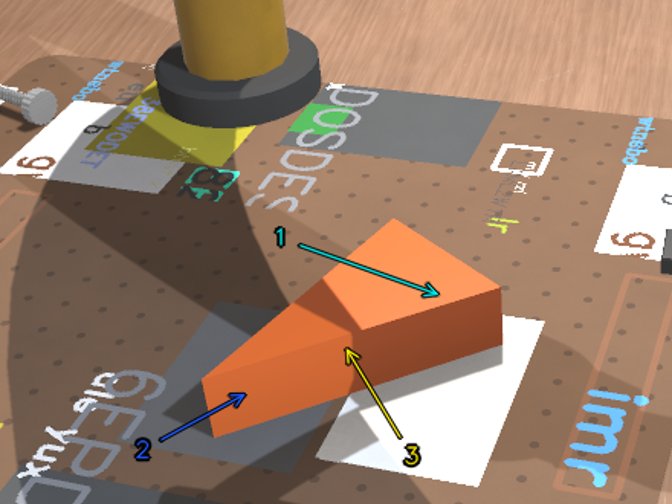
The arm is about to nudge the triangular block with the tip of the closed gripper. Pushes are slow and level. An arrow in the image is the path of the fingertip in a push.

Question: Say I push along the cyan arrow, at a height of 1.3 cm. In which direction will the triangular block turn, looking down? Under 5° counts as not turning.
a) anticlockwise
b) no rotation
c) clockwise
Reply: c
